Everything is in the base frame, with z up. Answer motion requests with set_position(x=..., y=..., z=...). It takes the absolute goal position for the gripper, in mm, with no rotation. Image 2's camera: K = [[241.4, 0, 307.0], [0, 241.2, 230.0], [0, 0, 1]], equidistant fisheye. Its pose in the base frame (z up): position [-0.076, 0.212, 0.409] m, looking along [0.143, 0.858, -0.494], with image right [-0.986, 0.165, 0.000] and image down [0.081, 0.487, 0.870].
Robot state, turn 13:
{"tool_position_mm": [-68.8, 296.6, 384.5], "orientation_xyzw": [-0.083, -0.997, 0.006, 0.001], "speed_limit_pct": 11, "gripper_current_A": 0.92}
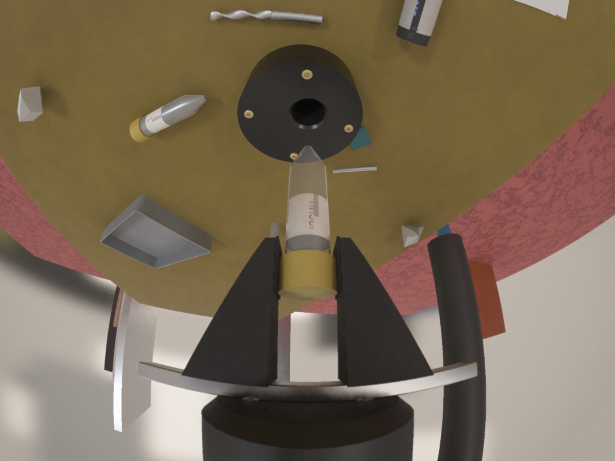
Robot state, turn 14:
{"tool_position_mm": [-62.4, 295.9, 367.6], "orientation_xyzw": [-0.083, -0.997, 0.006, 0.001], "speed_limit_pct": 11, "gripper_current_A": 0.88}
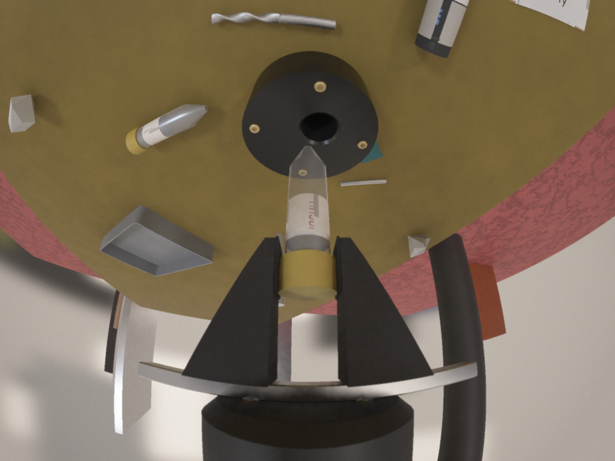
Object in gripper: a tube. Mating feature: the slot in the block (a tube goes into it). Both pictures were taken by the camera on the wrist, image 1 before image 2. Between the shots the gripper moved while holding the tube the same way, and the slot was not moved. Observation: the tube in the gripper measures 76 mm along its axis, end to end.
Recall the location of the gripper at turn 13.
[-68.8, 296.6, 384.5]

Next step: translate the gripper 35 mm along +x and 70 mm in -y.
set_position(x=-27.4, y=225.9, z=367.6)

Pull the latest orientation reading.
[-0.083, -0.997, 0.006, 0.001]
